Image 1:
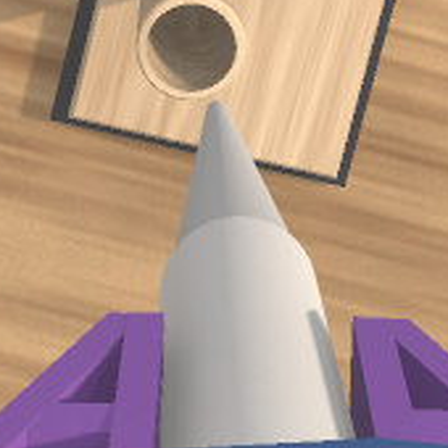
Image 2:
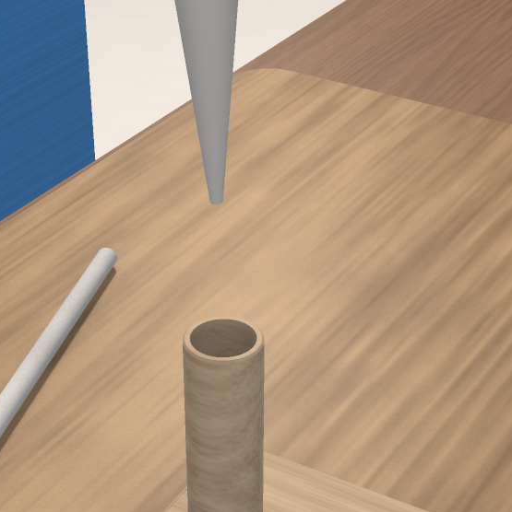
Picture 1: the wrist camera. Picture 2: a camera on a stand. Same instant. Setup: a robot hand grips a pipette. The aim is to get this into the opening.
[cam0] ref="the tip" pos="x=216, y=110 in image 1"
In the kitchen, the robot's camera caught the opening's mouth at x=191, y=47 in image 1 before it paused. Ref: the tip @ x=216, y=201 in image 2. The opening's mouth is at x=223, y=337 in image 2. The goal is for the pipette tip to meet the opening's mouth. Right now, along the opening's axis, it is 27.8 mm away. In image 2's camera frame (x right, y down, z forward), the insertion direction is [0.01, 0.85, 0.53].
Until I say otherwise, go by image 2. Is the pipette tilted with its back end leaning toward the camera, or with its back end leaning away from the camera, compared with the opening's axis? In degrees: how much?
away, 1°

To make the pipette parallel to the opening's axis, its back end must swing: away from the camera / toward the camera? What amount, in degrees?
toward, 1°

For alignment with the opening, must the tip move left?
no

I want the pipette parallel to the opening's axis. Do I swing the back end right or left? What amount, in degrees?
right, 2°

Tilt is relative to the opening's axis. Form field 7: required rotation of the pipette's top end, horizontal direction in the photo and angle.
Right, 2°

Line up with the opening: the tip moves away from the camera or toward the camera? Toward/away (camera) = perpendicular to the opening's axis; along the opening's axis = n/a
toward

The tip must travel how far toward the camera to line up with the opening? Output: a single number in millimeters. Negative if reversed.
3.0
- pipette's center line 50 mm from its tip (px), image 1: x=242, y=327
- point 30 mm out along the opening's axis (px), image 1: x=195, y=132
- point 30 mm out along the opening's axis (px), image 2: x=221, y=198
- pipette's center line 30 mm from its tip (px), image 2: x=208, y=43
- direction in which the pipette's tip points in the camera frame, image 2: [0.04, 0.85, 0.52]
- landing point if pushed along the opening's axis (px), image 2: x=218, y=328
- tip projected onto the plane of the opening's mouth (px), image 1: x=209, y=35

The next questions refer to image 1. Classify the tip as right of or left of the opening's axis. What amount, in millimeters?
right, 2.7 mm

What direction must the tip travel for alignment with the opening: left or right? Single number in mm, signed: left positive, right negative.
2.7
